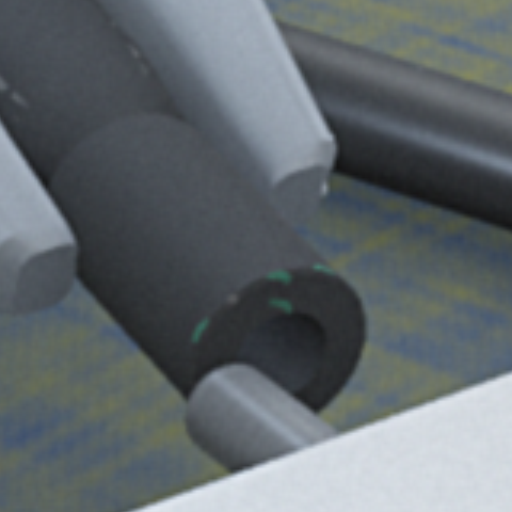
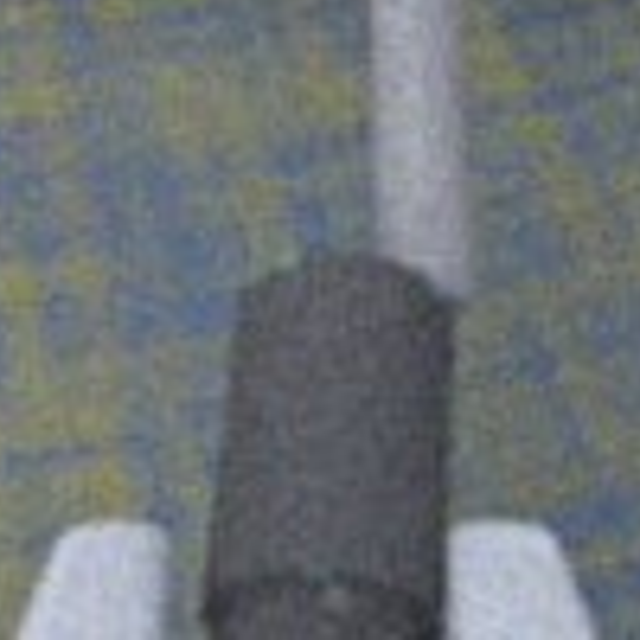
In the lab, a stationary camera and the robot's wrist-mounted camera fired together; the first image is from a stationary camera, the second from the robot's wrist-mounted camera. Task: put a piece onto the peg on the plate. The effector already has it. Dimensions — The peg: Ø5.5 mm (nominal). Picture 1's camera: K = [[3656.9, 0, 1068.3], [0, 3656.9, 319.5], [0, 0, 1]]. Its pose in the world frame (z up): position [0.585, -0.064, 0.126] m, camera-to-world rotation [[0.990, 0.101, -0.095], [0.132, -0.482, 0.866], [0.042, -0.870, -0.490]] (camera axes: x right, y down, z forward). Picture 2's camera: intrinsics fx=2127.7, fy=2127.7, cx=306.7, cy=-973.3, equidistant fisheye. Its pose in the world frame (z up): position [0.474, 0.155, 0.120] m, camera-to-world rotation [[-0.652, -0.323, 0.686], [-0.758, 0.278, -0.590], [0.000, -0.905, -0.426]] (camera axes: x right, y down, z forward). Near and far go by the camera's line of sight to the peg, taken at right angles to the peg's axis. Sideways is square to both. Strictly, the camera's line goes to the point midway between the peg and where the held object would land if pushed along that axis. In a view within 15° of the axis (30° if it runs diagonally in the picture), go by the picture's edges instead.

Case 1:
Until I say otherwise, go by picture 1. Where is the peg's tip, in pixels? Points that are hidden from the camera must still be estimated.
[220, 403]
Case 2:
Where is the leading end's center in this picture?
[281, 356]
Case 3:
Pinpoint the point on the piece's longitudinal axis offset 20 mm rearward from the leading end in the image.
[129, 195]
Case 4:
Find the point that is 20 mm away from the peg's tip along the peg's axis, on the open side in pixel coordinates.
[52, 271]
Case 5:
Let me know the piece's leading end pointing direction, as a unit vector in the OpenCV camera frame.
[0.61, 0.49, -0.62]
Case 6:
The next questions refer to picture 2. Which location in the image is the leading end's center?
[345, 310]
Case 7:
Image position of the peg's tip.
[430, 307]
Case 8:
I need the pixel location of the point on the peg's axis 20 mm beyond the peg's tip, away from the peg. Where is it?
[444, 634]
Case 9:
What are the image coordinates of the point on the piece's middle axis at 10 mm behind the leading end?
[334, 461]
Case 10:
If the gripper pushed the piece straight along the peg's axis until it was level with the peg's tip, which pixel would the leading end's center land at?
[345, 298]
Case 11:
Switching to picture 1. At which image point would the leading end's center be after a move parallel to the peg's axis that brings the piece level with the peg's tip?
[288, 361]
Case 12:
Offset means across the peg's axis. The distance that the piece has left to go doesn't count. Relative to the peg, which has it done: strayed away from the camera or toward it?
away
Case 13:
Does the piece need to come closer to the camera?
Yes.
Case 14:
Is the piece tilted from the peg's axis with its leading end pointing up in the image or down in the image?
Down
